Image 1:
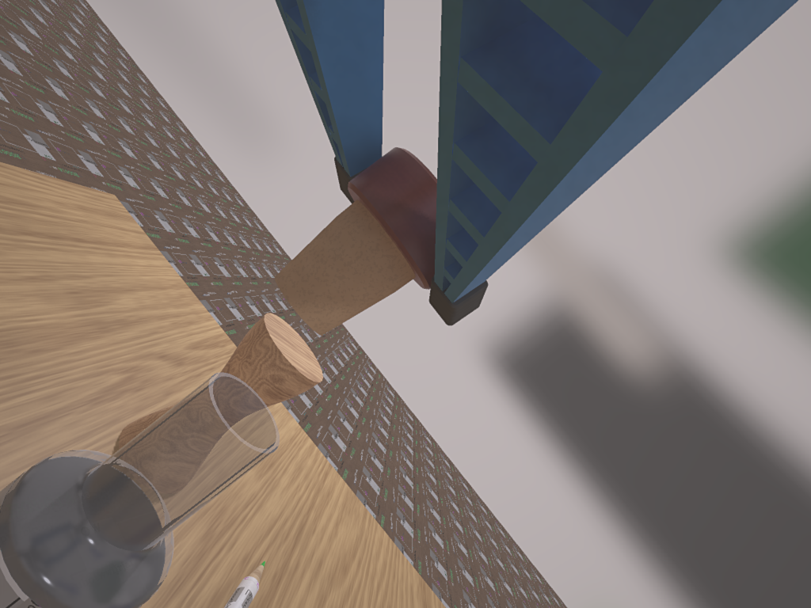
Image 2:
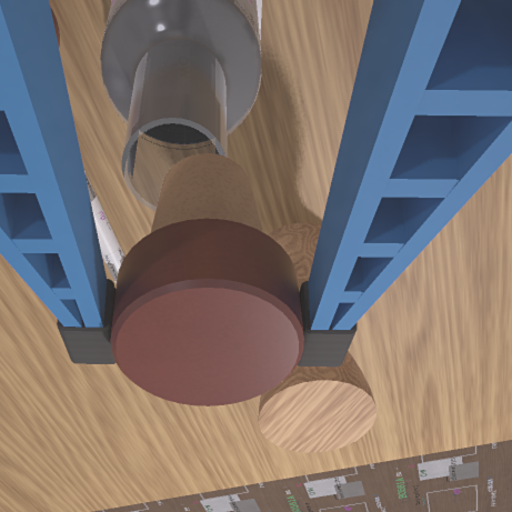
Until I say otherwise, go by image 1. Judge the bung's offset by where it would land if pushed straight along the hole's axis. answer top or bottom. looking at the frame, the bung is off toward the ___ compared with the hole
top

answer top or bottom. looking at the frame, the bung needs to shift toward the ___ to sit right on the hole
bottom

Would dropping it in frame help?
Yes

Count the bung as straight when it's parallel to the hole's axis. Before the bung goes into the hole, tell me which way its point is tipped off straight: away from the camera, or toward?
Toward

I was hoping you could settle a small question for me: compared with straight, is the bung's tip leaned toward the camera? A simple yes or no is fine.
Yes

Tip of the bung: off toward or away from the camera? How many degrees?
Toward, 4°

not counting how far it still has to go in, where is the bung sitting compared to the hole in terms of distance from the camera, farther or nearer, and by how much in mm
nearer, 11 mm

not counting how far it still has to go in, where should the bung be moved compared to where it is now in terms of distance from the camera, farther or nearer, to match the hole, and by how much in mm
farther, 11 mm
